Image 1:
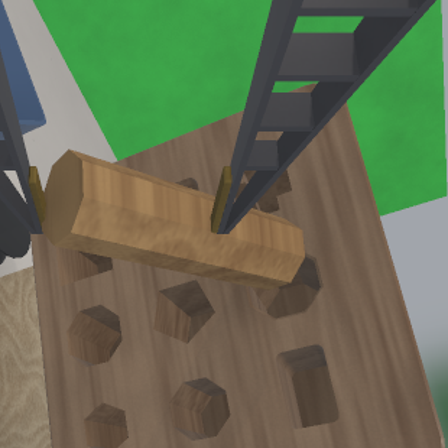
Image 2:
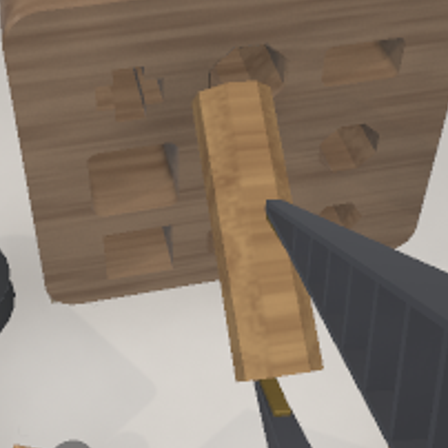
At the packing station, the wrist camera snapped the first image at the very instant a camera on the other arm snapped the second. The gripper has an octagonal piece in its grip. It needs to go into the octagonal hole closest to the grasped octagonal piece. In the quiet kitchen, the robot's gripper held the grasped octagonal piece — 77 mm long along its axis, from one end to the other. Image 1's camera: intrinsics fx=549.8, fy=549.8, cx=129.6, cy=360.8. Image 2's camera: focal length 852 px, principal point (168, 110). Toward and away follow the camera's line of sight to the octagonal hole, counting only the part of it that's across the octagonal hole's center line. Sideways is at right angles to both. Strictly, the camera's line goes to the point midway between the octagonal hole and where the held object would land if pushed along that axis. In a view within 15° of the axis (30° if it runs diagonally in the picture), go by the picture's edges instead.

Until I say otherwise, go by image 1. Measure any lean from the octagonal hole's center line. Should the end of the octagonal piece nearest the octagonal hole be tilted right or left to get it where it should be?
left
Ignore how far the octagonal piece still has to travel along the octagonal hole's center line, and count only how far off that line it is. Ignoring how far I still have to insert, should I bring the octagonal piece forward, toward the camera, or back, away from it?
I should bring it forward.
